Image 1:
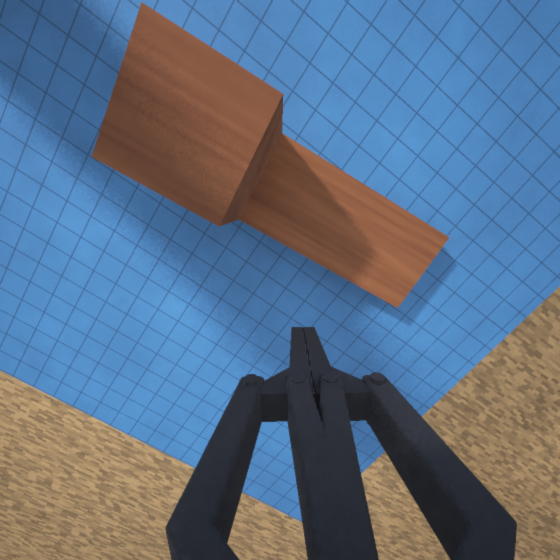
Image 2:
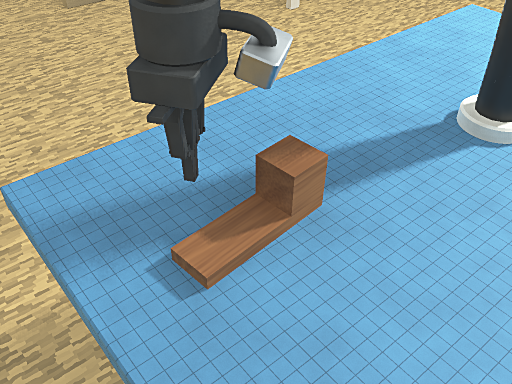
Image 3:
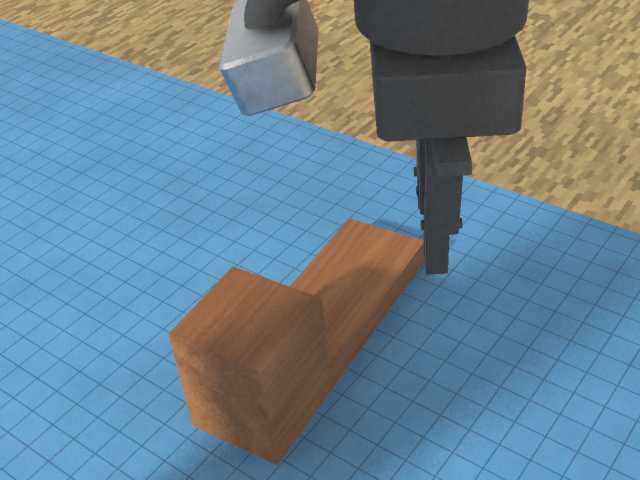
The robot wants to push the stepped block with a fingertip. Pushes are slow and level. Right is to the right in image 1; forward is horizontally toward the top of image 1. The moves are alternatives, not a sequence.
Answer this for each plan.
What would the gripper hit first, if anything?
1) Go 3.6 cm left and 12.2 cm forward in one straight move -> The stepped block
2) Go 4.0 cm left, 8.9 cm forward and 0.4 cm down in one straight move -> The stepped block
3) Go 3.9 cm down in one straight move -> Nothing
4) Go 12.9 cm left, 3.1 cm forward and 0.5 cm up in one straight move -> Nothing
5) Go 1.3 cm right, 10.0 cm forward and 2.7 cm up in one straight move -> Nothing
